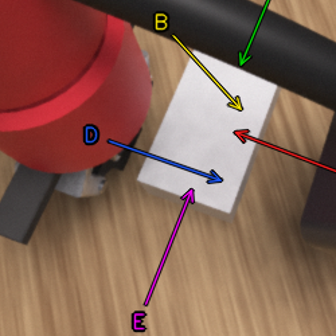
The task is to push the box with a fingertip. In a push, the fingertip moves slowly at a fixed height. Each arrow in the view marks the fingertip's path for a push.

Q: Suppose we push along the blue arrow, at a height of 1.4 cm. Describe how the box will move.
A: It slides, and turns counterclockwise by about 40° (seen from above).
